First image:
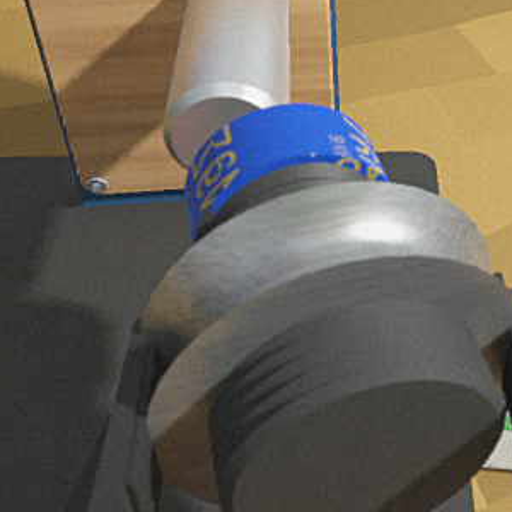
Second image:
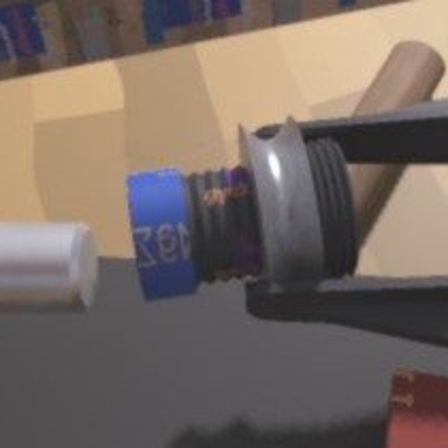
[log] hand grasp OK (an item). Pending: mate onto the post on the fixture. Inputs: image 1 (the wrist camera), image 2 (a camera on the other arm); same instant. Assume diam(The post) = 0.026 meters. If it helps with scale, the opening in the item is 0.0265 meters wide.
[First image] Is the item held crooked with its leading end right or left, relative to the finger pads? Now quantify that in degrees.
11° left
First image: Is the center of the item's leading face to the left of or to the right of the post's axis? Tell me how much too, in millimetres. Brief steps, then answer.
Leading end at [282, 181], post at [226, 140]
Gap along the axis ≈ 12.4 mm
Pushed straight on, it lands at [282, 142]
Its miss has a component of 56.1 px right
Scale that way ≈ 4.91 px/mm
Offset = 56.1 / 4.91 = 11.4 mm
=> 11.4 mm right
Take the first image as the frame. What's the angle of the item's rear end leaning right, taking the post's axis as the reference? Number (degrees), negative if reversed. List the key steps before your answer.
Leading end at [282, 181]
50 mm back along its center line: [350, 399]
If it were straight, that would be at [283, 407]
The difference has a component of 66.9 px right
At about 6.84 px/mm, that's 66.9 / 6.84 = 9.8 mm
Its rear end leans asin(9.8 / 50) = 11° that way, so its leading end points left
=> 11
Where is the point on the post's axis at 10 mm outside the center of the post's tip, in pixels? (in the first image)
[223, 171]
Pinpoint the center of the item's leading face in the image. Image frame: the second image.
[136, 238]
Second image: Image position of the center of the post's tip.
[88, 268]
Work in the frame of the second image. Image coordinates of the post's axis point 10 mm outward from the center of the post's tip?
[123, 268]
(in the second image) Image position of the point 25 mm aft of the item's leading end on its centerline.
[221, 225]
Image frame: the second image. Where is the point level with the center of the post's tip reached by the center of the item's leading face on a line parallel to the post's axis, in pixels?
[95, 238]
